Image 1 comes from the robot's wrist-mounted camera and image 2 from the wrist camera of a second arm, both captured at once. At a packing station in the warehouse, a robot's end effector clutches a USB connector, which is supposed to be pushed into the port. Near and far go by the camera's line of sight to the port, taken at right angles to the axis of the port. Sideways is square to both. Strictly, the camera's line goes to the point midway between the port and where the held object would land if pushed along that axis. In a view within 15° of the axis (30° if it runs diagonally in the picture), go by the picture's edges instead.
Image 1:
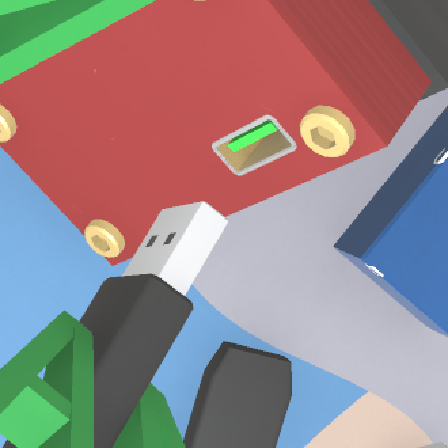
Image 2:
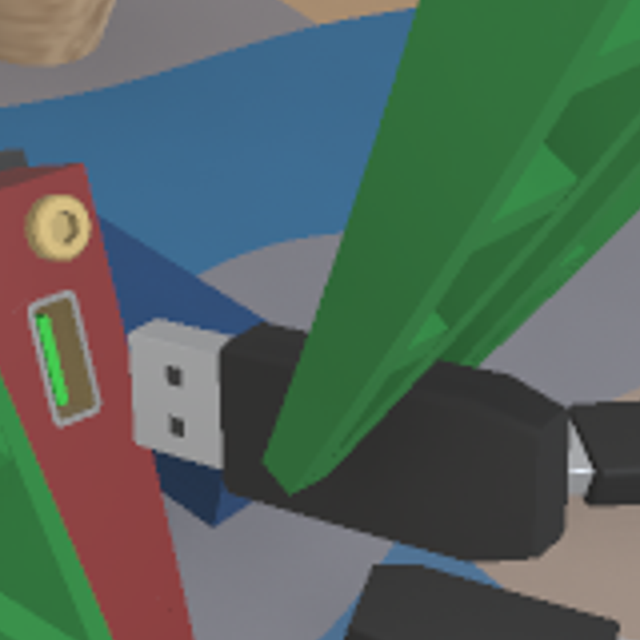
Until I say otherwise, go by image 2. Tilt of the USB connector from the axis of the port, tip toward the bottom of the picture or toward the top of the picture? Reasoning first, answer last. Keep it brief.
Tip at [145, 381]
30 mm back along its center line: [405, 448]
If it were straight, that would be at [353, 400]
The difference has a component of 45.1 px toward the bottom of the picture
At about 11.62 px/mm, that's 45.1 / 11.62 = 3.9 mm
Its tail end leans asin(3.9 / 30) = 7° that way, so its tip points toward the top of the picture
=> Up
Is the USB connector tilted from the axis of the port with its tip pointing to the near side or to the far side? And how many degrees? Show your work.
Tip at [145, 381]
30 mm back along its center line: [405, 448]
If it were straight, that would be at [353, 400]
The difference has a component of 67.8 px to the far side
At about 8.42 px/mm, that's 67.8 / 8.42 = 8.1 mm
Its tail end leans asin(8.1 / 30) = 16° that way, so its tip points to the near side
=> Near side, 16°
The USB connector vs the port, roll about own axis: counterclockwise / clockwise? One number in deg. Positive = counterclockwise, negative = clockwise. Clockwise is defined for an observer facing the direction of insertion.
-1
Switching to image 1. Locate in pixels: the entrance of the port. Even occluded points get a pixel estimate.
[253, 146]
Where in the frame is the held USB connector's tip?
[195, 214]
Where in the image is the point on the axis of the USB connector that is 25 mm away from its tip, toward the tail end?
[98, 376]
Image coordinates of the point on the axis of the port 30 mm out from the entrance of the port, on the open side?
[134, 296]
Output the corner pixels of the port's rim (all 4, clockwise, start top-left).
[215, 147], [270, 118], [292, 145], [237, 172]
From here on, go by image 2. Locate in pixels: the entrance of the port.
[64, 358]
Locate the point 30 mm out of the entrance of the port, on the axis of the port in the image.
[248, 375]
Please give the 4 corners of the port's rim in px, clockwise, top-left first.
[32, 309], [69, 296], [95, 406], [59, 421]
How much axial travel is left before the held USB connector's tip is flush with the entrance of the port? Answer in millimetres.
13.6 mm
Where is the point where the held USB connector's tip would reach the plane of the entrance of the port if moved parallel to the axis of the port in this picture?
[67, 373]
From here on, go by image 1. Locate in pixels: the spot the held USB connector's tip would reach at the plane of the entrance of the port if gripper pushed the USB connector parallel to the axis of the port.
[245, 149]
